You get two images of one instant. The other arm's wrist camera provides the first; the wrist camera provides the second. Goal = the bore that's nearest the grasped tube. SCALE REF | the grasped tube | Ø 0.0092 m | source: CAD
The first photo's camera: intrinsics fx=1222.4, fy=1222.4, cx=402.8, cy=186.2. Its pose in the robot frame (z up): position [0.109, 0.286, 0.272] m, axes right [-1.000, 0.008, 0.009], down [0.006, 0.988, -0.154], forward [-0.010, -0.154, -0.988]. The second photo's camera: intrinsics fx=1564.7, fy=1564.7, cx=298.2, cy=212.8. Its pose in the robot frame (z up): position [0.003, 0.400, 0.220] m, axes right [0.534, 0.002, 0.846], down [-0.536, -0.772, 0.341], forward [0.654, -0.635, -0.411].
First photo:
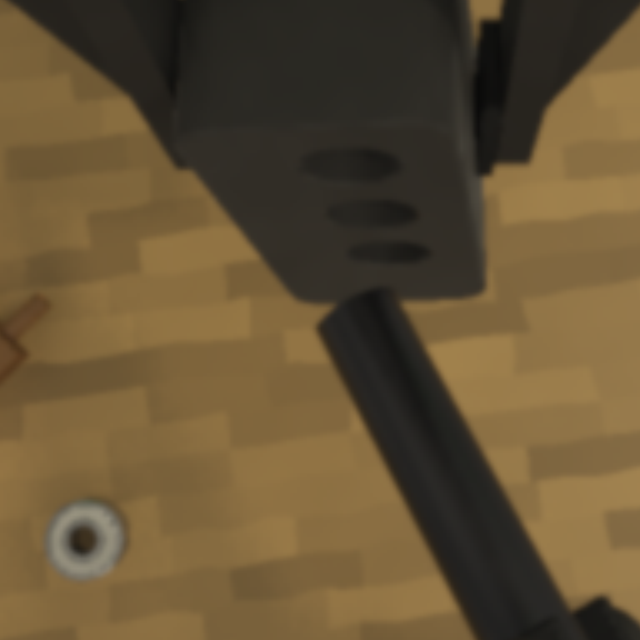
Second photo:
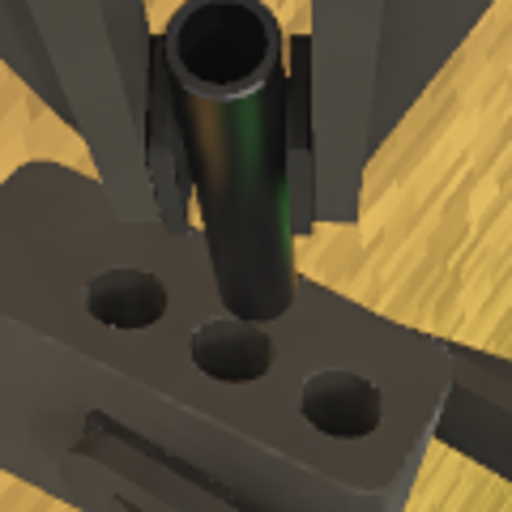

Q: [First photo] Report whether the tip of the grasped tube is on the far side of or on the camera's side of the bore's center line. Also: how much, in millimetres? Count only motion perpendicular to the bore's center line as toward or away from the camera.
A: Camera's side, 0.6 mm
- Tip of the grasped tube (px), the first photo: (355, 311)
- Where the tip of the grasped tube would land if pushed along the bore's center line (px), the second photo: (244, 343)
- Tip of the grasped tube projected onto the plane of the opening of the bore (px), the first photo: (355, 213)
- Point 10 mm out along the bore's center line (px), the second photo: (243, 293)
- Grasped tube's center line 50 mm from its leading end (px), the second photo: (233, 117)
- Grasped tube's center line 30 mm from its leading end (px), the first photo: (498, 579)
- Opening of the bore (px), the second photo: (232, 348)
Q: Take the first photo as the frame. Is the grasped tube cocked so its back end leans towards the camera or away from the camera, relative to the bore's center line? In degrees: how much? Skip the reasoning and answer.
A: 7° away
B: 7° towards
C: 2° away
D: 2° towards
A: B
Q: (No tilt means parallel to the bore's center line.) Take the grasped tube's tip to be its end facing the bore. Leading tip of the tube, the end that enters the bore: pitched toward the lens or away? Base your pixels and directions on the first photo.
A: Away
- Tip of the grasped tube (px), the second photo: (257, 284)
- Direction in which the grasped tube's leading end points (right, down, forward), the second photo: [0.02, 0.32, 0.95]
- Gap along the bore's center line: 10.7 mm
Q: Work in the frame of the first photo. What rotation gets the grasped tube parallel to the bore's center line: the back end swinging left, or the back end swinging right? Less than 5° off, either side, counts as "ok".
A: Left
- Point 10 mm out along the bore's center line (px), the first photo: (371, 306)
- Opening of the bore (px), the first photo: (371, 215)
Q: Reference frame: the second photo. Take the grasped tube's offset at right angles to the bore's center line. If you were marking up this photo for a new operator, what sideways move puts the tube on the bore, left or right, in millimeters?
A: Left, 1.3 mm
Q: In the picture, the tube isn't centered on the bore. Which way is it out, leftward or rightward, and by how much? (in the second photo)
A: Rightward, 1.3 mm
